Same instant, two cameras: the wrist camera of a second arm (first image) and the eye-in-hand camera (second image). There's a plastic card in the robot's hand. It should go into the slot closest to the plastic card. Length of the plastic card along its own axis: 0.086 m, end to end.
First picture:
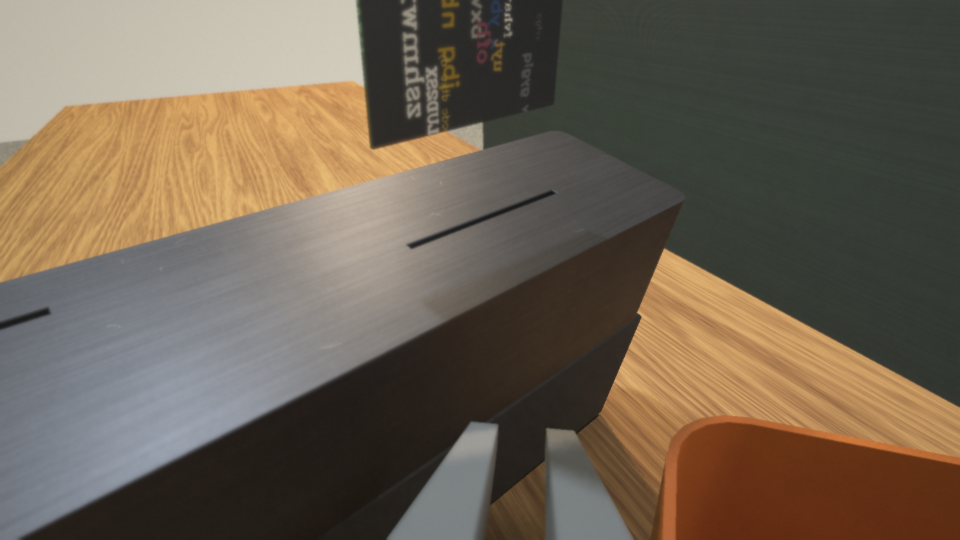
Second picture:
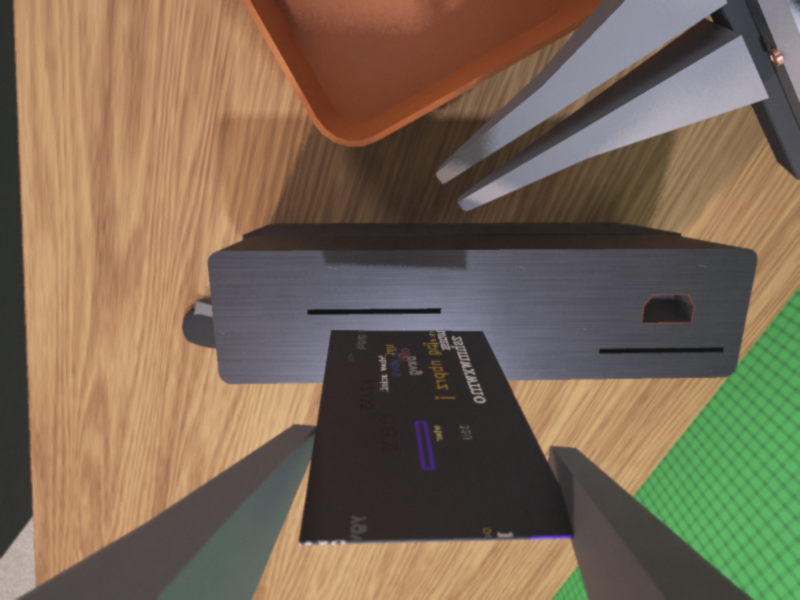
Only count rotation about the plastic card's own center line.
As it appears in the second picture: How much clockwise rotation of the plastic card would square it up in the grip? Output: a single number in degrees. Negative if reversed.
-1
